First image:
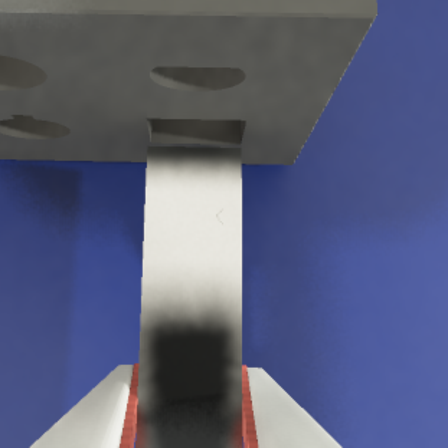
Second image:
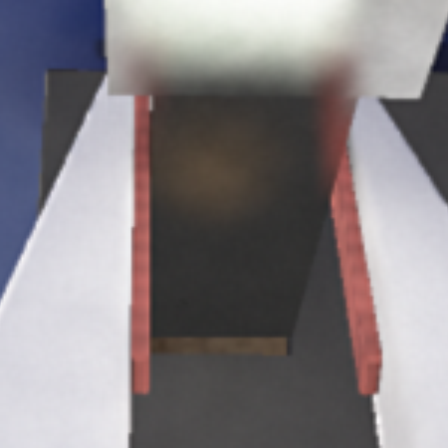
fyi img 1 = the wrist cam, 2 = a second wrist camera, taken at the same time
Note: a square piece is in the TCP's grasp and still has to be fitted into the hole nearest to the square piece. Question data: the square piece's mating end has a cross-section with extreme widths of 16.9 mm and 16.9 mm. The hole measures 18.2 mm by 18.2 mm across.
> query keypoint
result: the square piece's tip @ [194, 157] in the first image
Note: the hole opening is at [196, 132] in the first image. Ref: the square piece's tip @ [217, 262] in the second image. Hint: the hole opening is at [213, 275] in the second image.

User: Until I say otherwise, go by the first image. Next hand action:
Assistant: It's lined up and straight, so guide it straight in.
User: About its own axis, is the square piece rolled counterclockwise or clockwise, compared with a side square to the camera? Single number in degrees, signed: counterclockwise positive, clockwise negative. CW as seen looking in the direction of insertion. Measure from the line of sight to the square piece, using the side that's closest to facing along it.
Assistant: 0
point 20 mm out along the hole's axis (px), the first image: [194, 237]
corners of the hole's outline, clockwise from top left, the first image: [146, 118], [246, 120], [240, 144], [151, 143]
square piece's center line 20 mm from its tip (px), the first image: [192, 265]
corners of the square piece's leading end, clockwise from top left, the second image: [147, 192], [283, 193], [292, 337], [146, 336]
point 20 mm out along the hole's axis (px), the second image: [220, 214]
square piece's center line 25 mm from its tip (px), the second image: [228, 180]
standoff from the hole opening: 5 mm
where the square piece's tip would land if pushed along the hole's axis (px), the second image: [215, 277]
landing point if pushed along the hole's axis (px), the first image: [194, 132]
